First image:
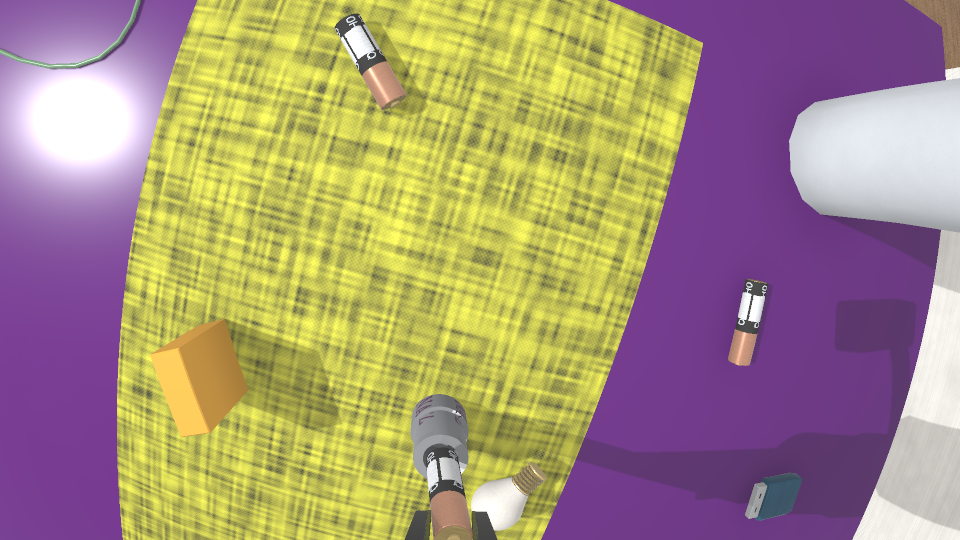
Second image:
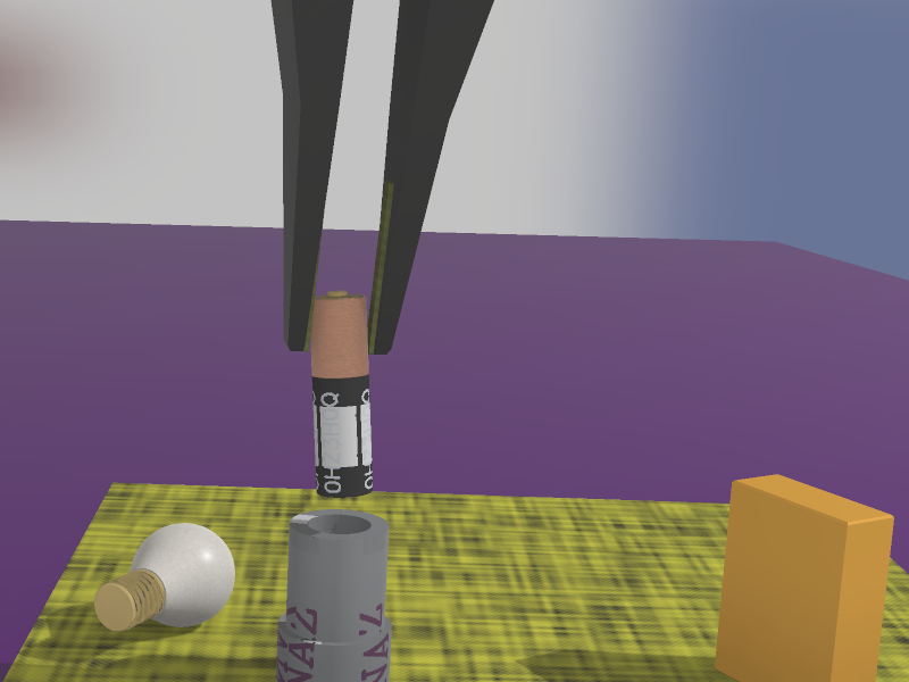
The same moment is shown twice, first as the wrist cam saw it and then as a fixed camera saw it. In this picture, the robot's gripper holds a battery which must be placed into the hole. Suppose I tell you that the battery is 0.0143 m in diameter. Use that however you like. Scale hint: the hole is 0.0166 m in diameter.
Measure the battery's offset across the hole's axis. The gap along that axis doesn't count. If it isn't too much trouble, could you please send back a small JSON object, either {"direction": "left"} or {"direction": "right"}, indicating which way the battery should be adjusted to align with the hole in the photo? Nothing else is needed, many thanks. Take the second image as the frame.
{"direction": "left"}

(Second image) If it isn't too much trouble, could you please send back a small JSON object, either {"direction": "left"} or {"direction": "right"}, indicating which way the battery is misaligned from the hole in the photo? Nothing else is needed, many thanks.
{"direction": "right"}

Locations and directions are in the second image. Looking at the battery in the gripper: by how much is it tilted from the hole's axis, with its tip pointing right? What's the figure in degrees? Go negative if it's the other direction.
5

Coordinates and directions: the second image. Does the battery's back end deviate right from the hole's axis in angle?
no

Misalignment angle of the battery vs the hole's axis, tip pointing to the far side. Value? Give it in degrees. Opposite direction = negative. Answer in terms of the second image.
-5

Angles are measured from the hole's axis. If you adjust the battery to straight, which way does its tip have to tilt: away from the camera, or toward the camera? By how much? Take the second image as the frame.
Away from the camera, 5 degrees

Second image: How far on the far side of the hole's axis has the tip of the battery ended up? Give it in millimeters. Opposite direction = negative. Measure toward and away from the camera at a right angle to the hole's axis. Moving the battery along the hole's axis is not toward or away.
-5.0
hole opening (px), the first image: [440, 458]
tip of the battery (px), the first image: [442, 460]
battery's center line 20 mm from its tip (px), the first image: [446, 488]
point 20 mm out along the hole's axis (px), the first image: [441, 481]
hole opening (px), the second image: [339, 524]
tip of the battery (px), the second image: [344, 492]
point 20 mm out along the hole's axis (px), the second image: [342, 449]
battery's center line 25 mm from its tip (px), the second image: [341, 395]
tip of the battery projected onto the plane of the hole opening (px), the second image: [343, 530]
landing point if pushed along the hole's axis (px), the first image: [441, 449]
